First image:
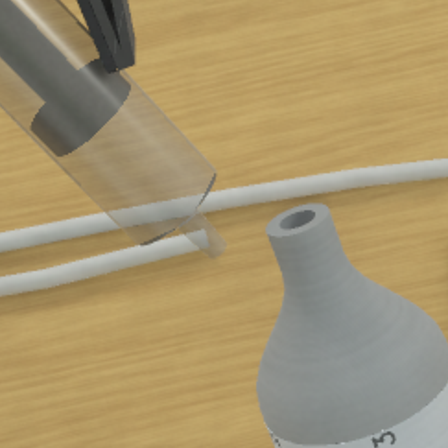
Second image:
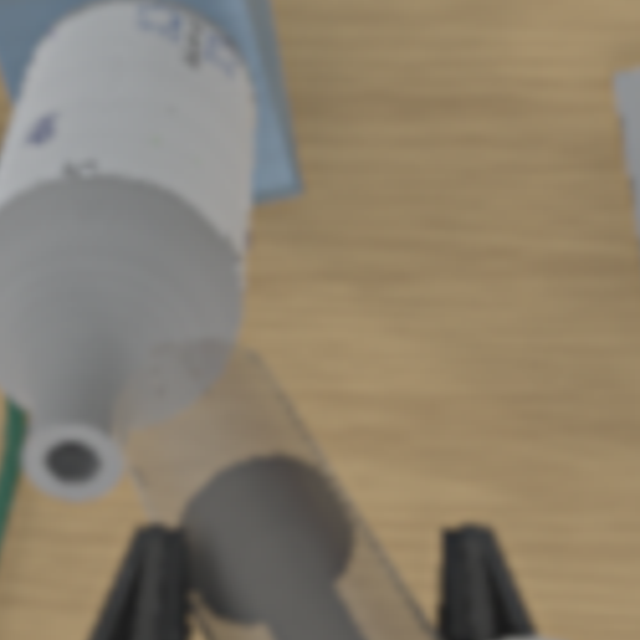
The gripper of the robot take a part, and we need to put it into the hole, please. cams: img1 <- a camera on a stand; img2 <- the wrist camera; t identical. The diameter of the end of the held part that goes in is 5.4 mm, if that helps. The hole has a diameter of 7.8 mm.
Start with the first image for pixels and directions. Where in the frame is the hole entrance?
x=297, y=219
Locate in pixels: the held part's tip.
x=218, y=250
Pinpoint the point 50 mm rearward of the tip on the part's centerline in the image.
x=23, y=47
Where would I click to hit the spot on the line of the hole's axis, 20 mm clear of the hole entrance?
x=264, y=129
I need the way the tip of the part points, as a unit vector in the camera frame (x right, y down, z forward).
[0.60, 0.61, 0.51]
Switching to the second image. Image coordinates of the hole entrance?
x=72, y=463
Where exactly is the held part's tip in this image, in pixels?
x=166, y=357
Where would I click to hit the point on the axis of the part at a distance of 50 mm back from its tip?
x=311, y=626
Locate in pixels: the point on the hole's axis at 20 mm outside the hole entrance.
x=53, y=565
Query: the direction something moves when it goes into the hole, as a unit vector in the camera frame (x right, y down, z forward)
[0.00, -0.59, 0.80]
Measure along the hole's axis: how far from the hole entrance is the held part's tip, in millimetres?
9.1 mm
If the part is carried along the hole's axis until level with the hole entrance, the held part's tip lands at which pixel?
x=171, y=315
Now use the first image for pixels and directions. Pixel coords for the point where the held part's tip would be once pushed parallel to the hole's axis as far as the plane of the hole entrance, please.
x=235, y=292
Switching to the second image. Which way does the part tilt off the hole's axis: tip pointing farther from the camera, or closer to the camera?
farther
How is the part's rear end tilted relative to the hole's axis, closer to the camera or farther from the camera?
closer
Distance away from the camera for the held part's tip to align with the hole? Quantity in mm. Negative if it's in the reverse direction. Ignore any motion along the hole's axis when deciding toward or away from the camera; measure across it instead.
+26.6
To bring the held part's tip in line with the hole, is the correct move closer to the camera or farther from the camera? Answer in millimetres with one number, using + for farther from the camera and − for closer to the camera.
+26.6
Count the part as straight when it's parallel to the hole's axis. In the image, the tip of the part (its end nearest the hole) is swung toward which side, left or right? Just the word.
left
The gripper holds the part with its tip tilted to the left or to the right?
The tip is tilted to the left.
